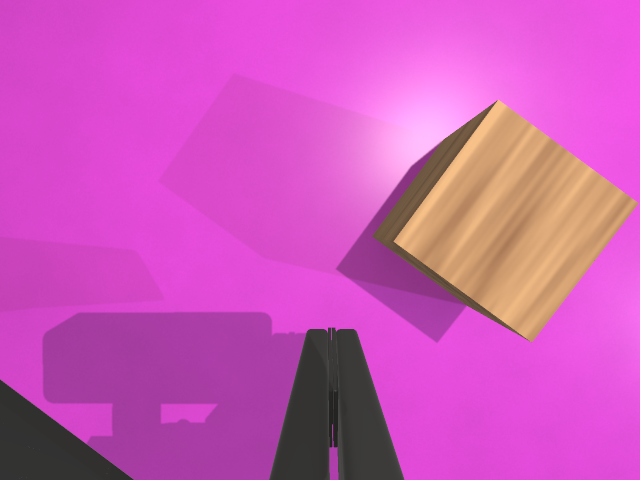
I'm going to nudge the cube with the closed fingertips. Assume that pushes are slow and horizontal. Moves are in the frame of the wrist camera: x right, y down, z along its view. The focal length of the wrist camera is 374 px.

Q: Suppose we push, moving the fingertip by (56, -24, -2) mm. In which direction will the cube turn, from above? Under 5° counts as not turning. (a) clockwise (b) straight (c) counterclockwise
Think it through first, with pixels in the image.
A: The push goes from (331, 352) to (525, 271).
In the image, it goes mostly right.
The center of mass is at (479, 223). Projected to the push's height, it's at (507, 222).
The push's line passes below the center of mass.
Pushing right, below the center of mass, turns it counterclockwise.
Answer: c

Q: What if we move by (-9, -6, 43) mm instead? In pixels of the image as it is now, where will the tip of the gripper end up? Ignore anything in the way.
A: (307, 306)

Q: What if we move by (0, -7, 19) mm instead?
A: (329, 316)
